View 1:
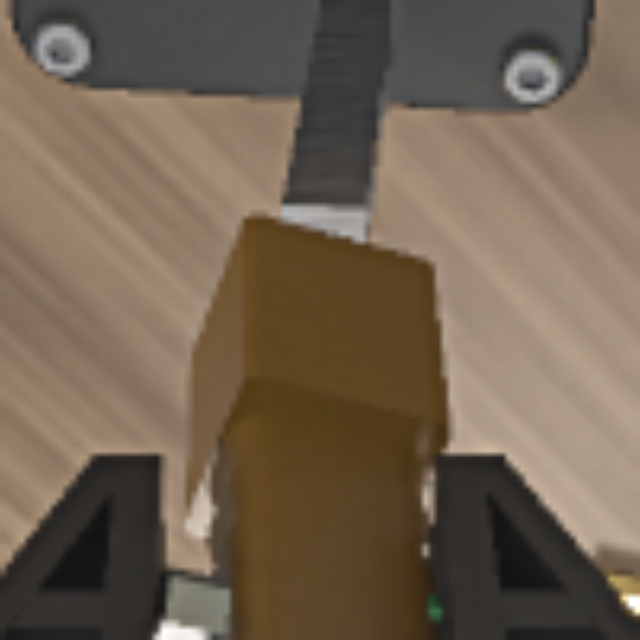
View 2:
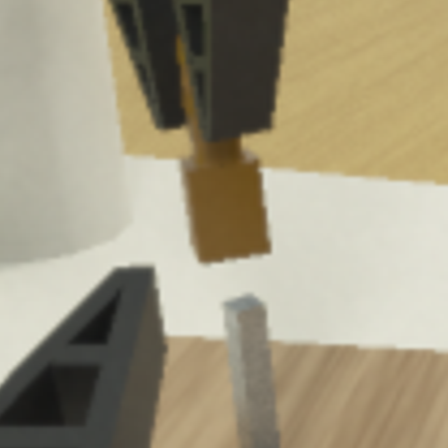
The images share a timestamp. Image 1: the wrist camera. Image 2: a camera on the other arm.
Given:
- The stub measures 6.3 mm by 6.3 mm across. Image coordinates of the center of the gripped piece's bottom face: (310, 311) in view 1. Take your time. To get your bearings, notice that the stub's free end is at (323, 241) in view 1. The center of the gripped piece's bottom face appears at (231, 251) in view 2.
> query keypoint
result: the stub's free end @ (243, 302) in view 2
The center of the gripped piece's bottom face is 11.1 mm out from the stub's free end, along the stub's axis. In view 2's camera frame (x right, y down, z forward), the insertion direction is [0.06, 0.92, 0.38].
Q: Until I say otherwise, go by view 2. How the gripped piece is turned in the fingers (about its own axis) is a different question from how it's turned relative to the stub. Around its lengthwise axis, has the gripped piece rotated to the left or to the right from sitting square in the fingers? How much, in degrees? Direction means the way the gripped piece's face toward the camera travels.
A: 18° left
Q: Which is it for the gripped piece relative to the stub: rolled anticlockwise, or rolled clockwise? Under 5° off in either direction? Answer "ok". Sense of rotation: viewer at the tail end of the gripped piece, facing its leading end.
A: clockwise
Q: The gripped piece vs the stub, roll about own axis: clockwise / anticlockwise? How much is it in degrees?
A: 18° clockwise
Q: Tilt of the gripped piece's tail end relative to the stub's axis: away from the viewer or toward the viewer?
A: away
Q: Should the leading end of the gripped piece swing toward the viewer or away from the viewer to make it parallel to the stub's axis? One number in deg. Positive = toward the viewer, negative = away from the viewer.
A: -7
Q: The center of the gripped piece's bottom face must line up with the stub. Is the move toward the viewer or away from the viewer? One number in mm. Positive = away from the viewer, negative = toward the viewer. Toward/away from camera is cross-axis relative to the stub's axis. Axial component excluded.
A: 0.5
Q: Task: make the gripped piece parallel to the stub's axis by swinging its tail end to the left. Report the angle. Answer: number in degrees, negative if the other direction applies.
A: -1
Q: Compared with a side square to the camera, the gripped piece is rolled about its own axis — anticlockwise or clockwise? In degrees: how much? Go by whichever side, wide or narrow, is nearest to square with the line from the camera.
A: Can't tell exactly from this view: somewhere between 4° clockwise and 24° anticlockwise. I'd look again from closer, or from another side.
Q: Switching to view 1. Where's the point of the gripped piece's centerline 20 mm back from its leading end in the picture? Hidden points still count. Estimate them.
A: (317, 501)
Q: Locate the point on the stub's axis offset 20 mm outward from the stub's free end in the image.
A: (297, 403)
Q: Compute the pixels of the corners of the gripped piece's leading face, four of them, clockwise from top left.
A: (247, 207), (438, 260), (370, 409), (187, 362)
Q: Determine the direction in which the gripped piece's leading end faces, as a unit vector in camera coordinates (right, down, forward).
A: [0.00, -0.64, 0.77]
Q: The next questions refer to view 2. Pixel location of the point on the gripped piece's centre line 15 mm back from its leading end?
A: (220, 174)
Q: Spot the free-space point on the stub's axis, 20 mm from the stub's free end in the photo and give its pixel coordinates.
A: (232, 206)
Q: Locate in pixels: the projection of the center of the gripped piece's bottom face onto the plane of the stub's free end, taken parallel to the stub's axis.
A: (237, 304)
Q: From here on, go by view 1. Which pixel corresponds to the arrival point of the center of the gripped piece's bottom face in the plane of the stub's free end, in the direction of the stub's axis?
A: (324, 226)
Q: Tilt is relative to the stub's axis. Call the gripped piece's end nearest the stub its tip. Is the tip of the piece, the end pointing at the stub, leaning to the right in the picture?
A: No
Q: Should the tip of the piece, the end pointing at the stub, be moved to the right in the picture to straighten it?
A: Yes
